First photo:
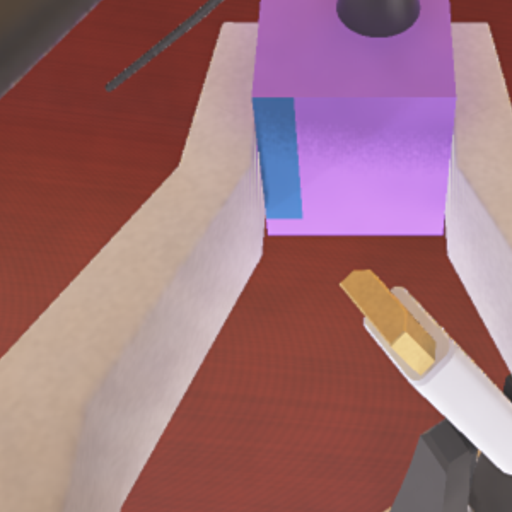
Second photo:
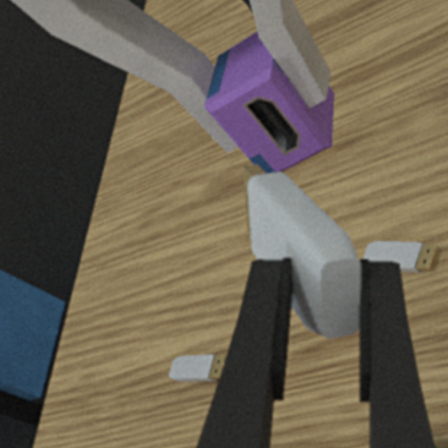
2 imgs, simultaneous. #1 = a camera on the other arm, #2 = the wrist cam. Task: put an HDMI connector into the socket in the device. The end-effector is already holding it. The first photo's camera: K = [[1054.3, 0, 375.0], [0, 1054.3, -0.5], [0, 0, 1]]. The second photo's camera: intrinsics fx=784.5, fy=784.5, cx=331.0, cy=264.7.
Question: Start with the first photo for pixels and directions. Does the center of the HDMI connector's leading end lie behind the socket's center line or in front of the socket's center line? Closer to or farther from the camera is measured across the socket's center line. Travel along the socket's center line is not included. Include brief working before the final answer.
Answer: The first photo: tip at (375, 301), socket at (376, 154)
The second photo: tip at (256, 198), socket at (275, 124)
Let g be the gap along the axis, d the offset away from the first photo's camera, and s the offset to the right in the first photo
s ≈ 0.2 mm
In the first photo it looks 19.4 mm out along the axis: 0.58 g - 0.81 d = 19.4
In the second photo it looks 14.7 mm out along the axis: 0.55 g + 0.6 d - 0.57 s = 14.7
Solving: g = 29.8 mm, d = -2.6 mm
Answer: In front

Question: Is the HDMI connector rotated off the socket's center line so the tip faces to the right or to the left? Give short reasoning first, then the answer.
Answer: Tip at (375, 301)
30 mm back along its center line: (469, 396)
If it were straight, that would be at (373, 396)
The difference has a component of 94.2 px to the right
At about 6.56 px/mm, that's 94.2 / 6.56 = 14.4 mm
Its rear end leans asin(14.4 / 30) = 29° that way, so its tip points to the left
Answer: Left

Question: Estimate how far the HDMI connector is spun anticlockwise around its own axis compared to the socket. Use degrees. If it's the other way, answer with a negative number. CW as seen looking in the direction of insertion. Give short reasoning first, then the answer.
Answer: Across its tip, its midline runs from (363, 313) to (387, 289)
Matched to the socket, that would run from (360, 305) to (390, 297)
So it's rolled about 35° clockwise
Answer: -35

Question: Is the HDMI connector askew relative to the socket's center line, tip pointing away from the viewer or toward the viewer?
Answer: Away

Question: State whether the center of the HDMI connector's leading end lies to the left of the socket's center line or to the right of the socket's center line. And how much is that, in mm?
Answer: Right, 0.2 mm
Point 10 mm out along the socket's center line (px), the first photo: (375, 203)
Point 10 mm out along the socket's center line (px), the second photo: (271, 150)
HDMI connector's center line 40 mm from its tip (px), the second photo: (327, 282)
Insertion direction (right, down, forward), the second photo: [0.03, -0.69, 0.73]
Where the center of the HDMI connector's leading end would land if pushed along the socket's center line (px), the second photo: (269, 115)
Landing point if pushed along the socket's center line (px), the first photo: (377, 174)

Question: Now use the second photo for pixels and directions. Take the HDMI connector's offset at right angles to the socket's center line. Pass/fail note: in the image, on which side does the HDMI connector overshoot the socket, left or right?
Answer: Left

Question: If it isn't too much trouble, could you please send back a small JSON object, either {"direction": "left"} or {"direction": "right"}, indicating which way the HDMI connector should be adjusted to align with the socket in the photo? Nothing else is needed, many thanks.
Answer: {"direction": "right"}
